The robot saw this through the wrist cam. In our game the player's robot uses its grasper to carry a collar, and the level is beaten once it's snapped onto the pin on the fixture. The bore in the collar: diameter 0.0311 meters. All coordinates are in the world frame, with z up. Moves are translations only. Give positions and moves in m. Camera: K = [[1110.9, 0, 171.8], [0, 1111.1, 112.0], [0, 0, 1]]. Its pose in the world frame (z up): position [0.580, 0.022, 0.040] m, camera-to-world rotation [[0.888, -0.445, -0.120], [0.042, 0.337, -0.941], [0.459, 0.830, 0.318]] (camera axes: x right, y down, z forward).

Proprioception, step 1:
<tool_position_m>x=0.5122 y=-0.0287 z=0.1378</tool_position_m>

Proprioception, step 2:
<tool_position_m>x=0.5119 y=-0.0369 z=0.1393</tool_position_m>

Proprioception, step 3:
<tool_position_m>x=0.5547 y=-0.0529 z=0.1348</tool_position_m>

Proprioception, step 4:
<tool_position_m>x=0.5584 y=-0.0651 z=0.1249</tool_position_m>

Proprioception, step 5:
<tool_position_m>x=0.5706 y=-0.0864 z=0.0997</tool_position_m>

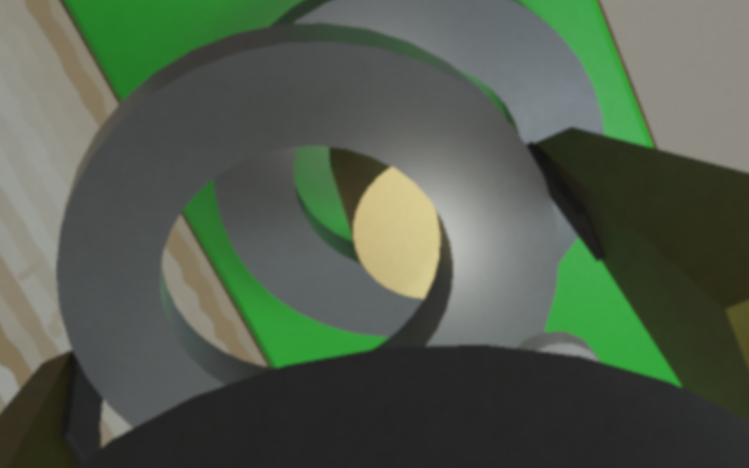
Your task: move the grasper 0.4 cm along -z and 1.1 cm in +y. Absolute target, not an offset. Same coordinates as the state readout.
x=0.5706 y=-0.0754 z=0.0957
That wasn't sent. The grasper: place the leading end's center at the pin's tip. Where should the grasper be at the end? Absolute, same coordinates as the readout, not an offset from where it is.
x=0.5857 y=-0.0972 z=0.1104
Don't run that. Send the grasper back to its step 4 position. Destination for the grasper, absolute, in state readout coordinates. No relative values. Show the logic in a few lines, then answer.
Now at x=0.5706 y=-0.0864 z=0.0997
Move by x=-0.0122 y=0.0213 z=0.0252
x: 0.5706 - 0.0122 = 0.5584
y: -0.0864 + 0.0213 = -0.0651
z: 0.0997 + 0.0252 = 0.1249
Answer: x=0.5584 y=-0.0651 z=0.1249
